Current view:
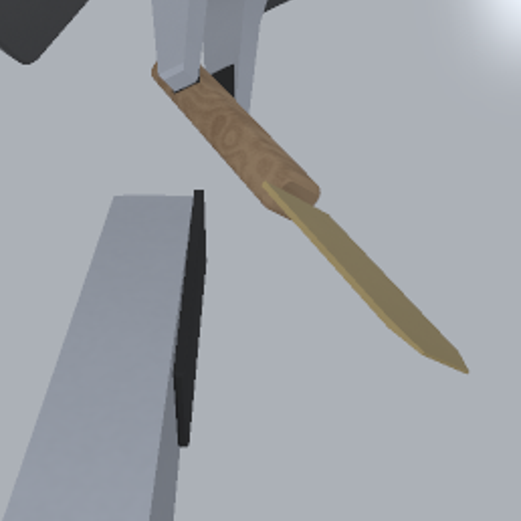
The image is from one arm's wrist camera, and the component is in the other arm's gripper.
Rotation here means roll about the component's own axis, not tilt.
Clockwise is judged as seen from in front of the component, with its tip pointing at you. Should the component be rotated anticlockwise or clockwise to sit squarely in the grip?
clockwise

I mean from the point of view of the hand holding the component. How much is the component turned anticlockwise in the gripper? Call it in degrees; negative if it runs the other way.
-12

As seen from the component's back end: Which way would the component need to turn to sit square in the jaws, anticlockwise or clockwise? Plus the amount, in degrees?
anticlockwise, 12 deg
